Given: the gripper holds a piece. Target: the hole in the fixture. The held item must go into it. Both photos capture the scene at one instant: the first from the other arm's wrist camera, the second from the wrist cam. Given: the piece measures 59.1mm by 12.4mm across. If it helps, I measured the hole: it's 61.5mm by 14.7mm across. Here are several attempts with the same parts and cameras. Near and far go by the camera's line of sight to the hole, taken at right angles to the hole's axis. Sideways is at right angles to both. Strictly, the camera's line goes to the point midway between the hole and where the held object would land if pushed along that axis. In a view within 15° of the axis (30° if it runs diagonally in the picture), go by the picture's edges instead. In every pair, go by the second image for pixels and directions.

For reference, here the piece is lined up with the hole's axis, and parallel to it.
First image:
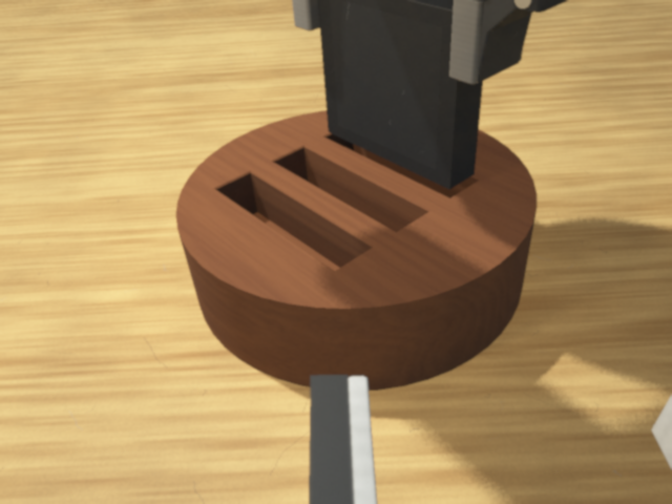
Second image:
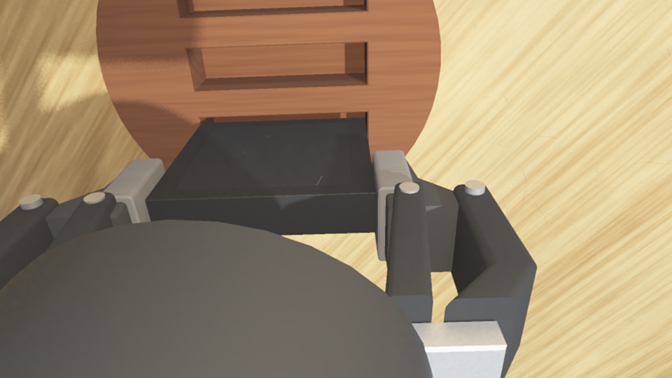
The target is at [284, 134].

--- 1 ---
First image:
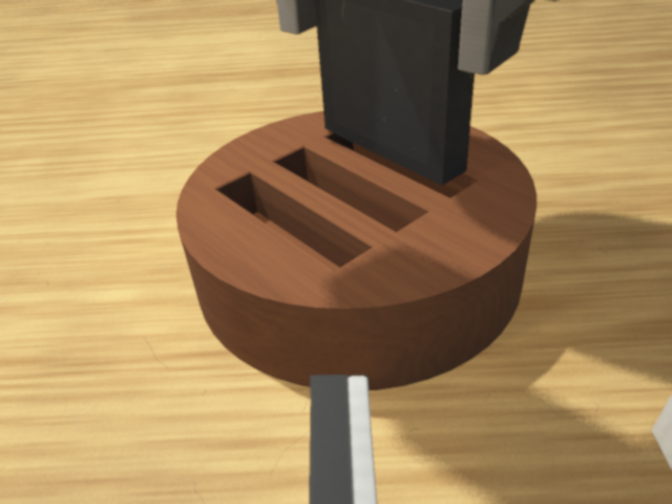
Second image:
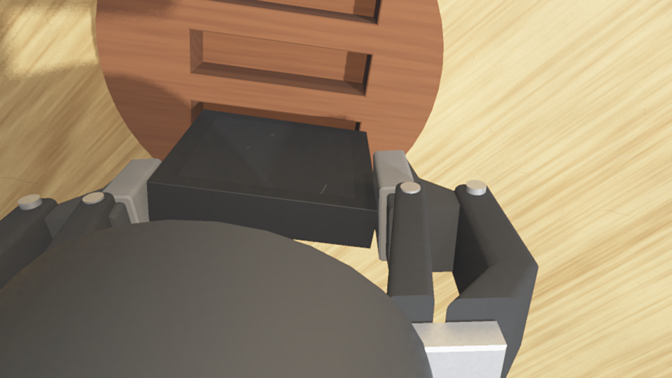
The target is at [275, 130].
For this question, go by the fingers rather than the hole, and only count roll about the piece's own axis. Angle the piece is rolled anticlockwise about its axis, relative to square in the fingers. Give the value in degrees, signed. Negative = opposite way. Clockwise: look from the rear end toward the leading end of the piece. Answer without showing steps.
-11

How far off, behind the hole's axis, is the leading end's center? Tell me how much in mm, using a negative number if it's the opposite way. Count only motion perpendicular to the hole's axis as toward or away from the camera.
0

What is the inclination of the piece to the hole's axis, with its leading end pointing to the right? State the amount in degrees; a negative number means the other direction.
0

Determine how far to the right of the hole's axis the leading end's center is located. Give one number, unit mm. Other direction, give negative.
4

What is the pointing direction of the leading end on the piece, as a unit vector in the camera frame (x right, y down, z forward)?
[0.00, -0.47, 0.88]

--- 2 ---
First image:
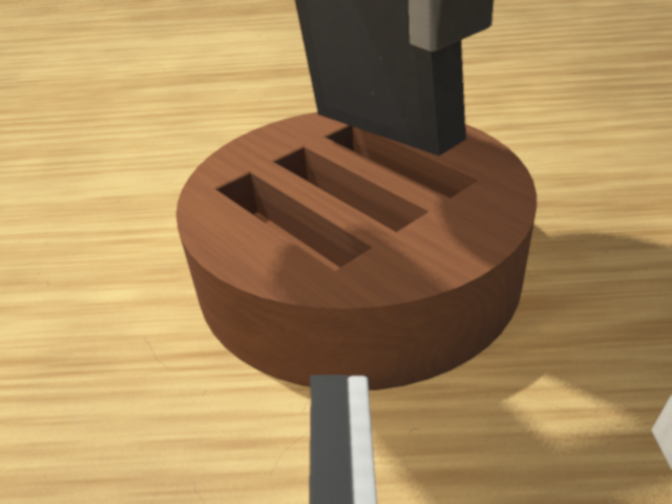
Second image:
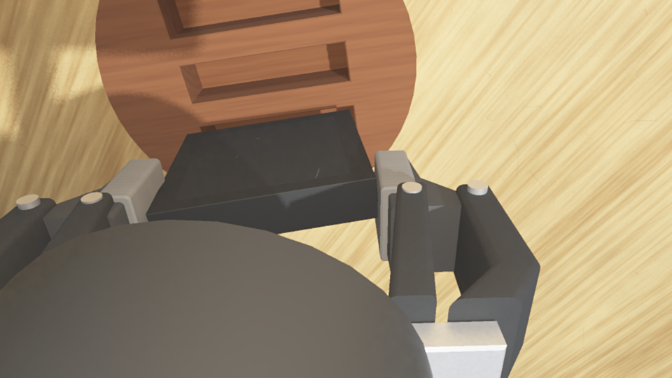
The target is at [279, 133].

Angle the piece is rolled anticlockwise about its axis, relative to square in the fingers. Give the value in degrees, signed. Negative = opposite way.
5

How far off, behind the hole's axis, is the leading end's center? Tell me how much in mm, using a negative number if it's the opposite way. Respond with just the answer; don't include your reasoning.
-5

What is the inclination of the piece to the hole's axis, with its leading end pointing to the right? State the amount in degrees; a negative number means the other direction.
-4

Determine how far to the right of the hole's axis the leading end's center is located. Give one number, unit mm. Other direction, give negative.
-2

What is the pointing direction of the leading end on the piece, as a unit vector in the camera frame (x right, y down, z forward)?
[-0.11, -0.47, 0.88]

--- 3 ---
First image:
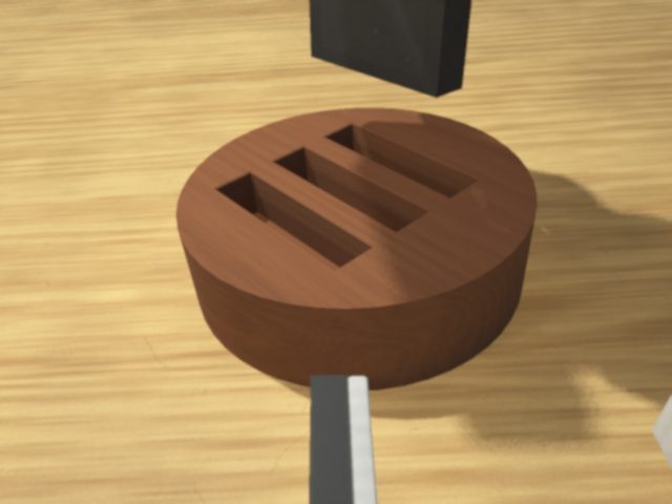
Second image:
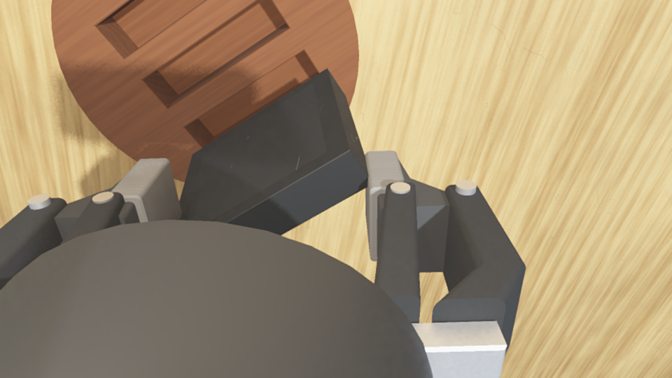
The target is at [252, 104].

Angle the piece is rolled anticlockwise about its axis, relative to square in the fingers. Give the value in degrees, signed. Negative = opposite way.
29

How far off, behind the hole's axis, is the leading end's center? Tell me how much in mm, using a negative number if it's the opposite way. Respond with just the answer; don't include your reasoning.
-6

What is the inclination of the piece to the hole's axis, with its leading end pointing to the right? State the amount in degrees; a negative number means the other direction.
-5

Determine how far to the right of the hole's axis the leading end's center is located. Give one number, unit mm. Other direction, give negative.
8

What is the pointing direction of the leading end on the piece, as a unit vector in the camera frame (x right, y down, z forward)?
[-0.12, -0.57, 0.81]

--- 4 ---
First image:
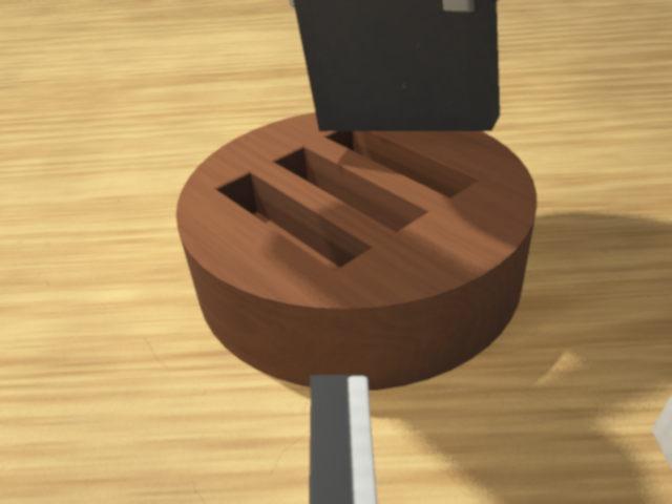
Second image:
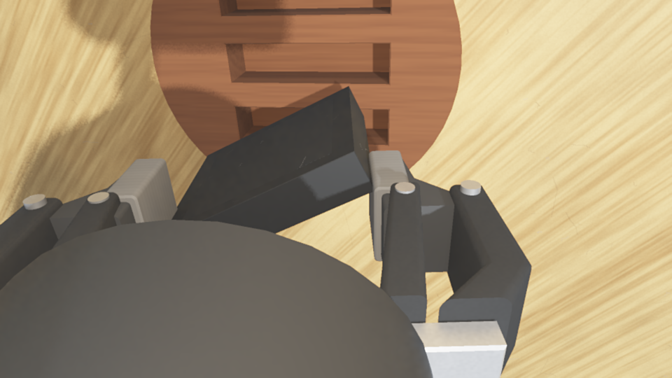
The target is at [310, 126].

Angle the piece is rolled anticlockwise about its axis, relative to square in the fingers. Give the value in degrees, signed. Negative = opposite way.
25

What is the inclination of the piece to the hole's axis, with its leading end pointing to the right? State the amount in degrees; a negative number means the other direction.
-8

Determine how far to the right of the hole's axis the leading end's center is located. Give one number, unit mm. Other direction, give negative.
-7

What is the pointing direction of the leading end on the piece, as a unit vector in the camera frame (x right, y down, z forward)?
[0.00, -0.48, 0.88]
